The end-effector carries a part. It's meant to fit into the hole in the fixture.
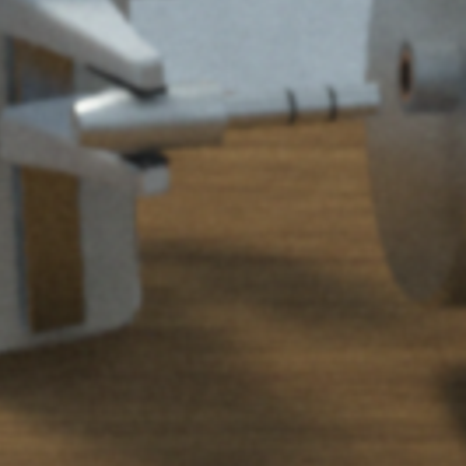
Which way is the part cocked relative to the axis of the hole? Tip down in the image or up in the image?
up
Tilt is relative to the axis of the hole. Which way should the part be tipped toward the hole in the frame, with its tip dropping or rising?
dropping
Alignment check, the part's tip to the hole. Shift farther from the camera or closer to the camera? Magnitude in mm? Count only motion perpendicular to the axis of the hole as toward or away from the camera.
Unclear from this view: probably between 7.0 mm closer and 3.0 mm farther. A closer look or another angle would help.
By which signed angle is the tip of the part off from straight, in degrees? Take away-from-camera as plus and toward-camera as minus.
+4.8°
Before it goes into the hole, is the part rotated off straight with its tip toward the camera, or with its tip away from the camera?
It's rotated with its tip away from the camera.
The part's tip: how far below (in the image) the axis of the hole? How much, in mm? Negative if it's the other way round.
4.1
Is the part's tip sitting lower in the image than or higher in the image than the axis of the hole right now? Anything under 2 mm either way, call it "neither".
lower
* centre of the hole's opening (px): [405, 76]
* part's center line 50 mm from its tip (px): [106, 122]
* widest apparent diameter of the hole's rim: 38 px
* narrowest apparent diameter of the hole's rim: 10 px
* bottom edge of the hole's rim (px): [405, 95]
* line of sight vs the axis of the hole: 74.8 deg
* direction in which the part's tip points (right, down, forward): [0.98, -0.09, 0.16]
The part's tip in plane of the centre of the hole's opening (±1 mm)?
no
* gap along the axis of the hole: 4.3 mm
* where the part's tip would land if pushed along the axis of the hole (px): [402, 100]
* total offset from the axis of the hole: 4.6 mm
